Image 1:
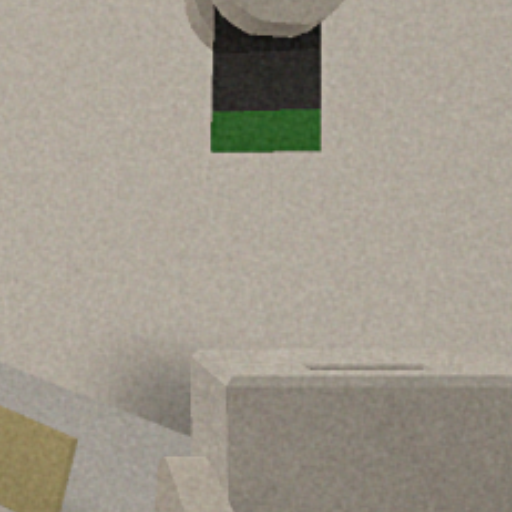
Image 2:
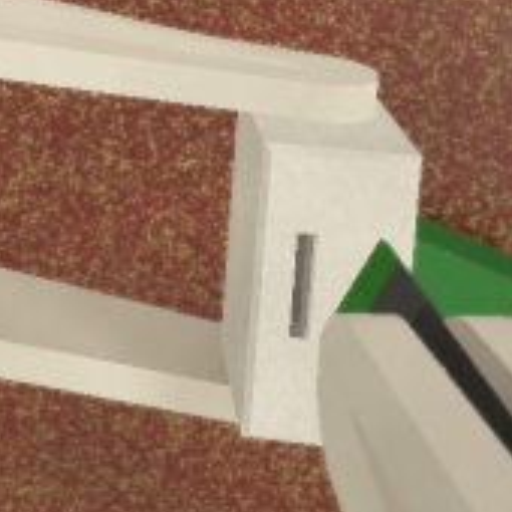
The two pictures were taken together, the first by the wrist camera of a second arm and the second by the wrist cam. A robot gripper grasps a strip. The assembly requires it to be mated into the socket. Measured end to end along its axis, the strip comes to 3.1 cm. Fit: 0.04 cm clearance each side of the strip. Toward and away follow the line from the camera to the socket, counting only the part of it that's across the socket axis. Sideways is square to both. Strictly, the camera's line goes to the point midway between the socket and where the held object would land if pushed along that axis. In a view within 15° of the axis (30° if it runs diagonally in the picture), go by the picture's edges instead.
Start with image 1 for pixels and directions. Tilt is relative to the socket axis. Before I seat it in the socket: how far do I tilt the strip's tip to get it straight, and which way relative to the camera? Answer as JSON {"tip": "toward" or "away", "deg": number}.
{"tip": "away", "deg": 8}
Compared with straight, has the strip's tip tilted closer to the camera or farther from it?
Closer to the camera.
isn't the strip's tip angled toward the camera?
yes
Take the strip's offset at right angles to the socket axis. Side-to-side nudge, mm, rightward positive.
8.9 mm
